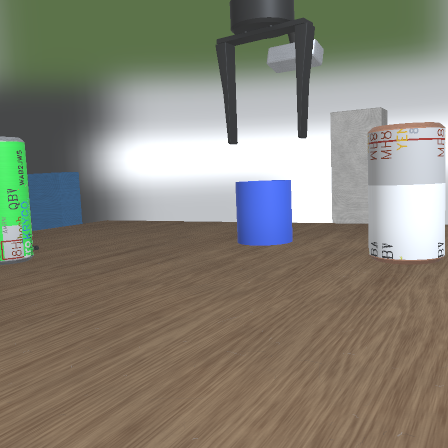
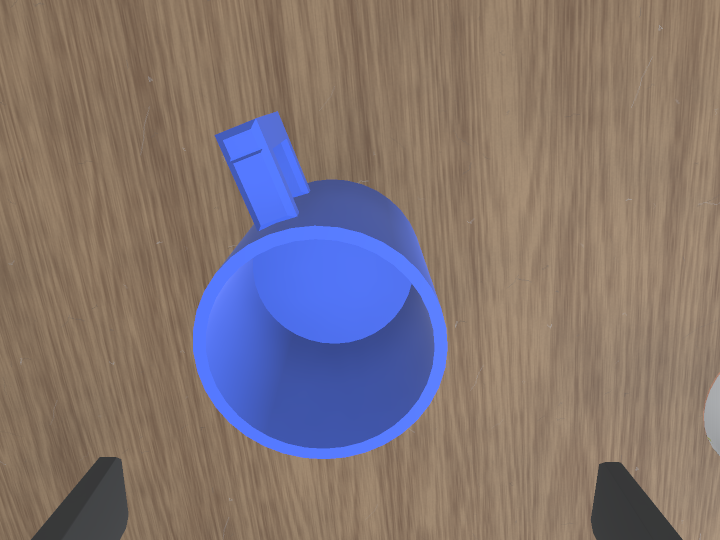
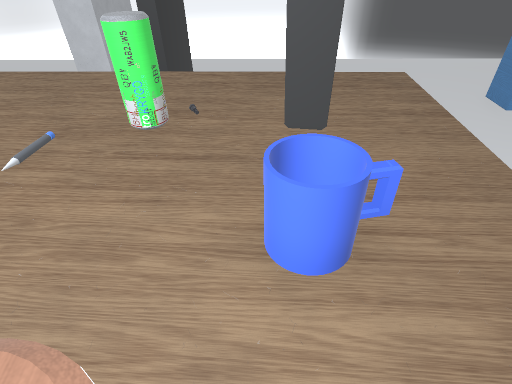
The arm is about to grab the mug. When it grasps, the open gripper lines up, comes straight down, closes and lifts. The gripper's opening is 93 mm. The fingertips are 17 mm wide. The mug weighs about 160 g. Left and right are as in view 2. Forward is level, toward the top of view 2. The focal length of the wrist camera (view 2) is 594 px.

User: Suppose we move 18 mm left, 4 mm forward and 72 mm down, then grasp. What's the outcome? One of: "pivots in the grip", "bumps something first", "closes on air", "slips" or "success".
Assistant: success

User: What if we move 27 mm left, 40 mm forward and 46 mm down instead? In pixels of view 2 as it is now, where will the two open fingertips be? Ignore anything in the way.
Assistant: (69, 233) and (438, 237)

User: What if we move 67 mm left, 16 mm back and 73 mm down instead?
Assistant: (8, 381) and (296, 384)
